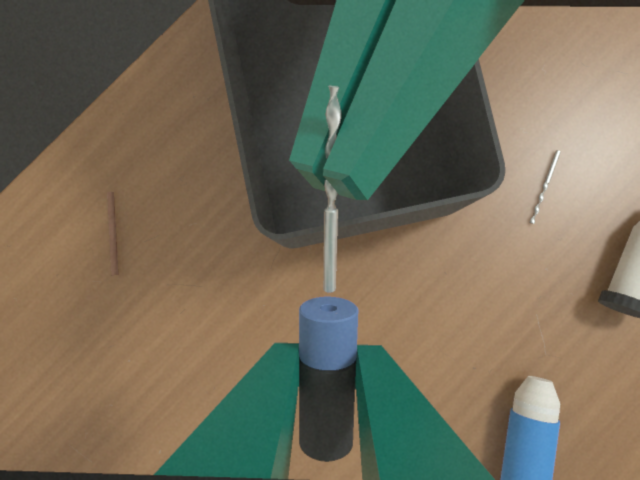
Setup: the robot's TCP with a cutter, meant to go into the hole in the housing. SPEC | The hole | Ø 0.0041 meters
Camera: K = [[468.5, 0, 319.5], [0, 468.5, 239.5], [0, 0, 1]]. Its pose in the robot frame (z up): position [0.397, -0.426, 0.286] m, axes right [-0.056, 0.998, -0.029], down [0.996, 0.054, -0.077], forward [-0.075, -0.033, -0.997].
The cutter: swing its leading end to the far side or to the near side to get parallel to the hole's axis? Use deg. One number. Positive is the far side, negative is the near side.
-10
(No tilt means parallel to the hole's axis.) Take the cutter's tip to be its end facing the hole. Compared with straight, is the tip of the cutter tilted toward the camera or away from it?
The tip is tilted 10° away from the camera.
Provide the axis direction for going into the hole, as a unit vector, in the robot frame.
[0.93, 0.03, -0.36]
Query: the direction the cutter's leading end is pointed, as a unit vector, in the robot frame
[0.86, 0.02, -0.51]
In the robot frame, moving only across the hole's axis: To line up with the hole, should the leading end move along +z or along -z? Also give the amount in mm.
0 mm
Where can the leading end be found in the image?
[329, 289]
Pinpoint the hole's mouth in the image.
[328, 307]
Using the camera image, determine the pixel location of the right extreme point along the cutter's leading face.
[335, 290]
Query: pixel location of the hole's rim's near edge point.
[328, 311]
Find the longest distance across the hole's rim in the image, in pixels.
17 px
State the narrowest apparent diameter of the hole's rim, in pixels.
7 px
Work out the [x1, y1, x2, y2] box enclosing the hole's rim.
[320, 304, 337, 311]
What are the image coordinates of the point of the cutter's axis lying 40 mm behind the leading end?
[332, 124]
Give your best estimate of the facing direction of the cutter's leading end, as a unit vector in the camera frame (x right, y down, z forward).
[-0.01, 0.89, 0.45]
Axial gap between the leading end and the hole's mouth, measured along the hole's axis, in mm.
5 mm
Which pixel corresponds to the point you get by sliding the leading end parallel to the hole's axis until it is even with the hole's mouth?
[329, 307]
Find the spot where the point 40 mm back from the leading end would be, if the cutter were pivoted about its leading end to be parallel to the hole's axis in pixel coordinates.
[332, 120]
